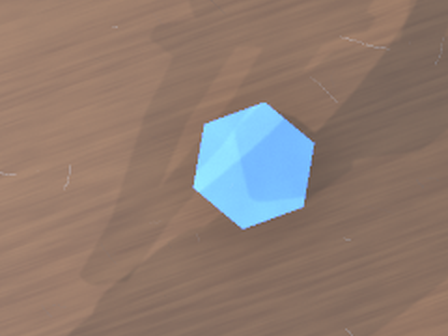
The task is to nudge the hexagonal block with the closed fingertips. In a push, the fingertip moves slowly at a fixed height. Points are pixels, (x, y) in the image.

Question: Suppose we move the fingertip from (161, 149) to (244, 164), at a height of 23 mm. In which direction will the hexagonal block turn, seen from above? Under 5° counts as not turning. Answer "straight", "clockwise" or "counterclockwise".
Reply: straight
